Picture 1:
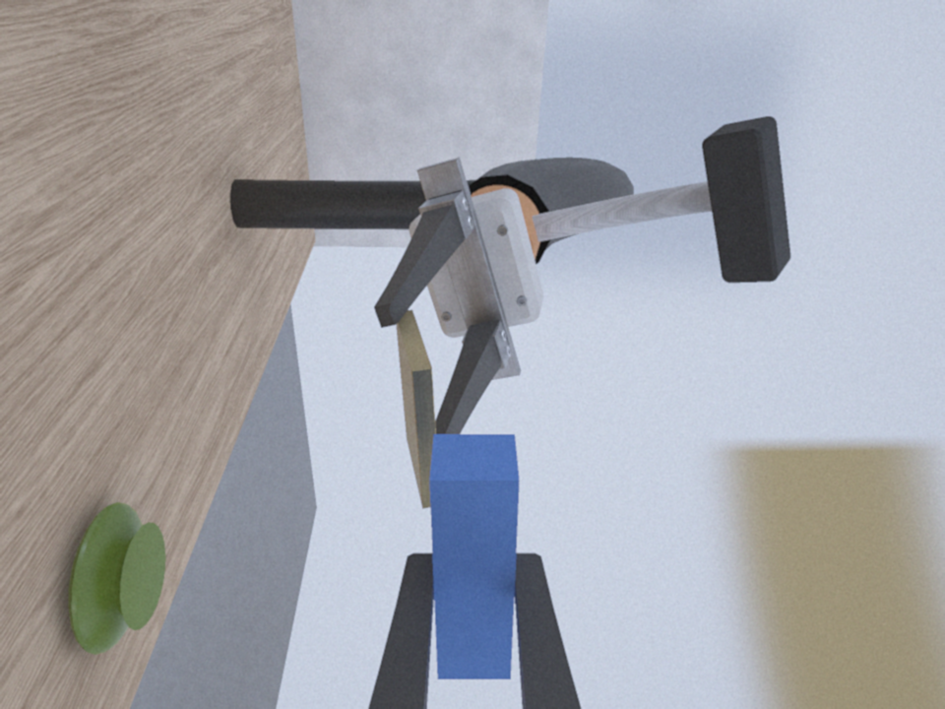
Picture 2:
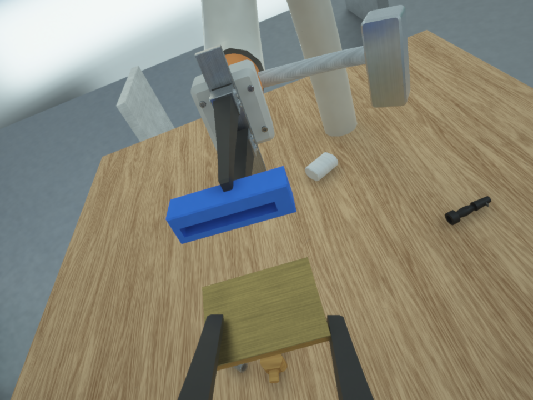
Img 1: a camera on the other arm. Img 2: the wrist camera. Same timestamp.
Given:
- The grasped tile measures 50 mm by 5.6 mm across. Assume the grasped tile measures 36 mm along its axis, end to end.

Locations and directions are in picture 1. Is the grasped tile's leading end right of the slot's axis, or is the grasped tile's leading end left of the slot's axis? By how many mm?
Left, 12.3 mm
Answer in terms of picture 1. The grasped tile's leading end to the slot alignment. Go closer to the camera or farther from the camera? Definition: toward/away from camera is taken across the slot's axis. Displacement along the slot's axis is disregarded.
Farther
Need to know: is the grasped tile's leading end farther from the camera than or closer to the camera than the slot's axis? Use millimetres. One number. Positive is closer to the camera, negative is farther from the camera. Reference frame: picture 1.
8.6
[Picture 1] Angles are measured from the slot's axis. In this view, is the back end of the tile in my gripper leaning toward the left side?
Yes
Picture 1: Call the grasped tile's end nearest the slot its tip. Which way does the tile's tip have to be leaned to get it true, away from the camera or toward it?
Toward
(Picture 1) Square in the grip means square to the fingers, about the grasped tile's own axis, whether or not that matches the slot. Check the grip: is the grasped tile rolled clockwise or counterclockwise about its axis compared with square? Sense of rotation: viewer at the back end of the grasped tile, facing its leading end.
Counterclockwise
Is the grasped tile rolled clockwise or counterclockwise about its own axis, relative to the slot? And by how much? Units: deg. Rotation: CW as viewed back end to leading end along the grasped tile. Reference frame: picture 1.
Clockwise, 1.4 deg
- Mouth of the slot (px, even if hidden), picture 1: (467, 543)
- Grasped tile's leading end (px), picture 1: (427, 443)
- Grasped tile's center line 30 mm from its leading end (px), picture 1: (411, 386)
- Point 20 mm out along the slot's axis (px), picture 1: (468, 490)
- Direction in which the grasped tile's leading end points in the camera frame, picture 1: [0.23, 0.50, -0.84]
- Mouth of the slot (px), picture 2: (228, 220)
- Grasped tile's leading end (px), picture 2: (255, 274)
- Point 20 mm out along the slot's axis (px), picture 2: (227, 248)
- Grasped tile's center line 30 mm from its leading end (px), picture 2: (267, 340)
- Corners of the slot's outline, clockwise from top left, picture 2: (179, 229), (274, 201), (278, 211), (184, 237)
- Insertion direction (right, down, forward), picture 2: [-0.07, -0.60, 0.79]
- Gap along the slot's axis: 29.3 mm
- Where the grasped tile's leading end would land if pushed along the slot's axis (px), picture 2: (253, 231)
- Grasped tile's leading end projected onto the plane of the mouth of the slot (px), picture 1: (419, 514)
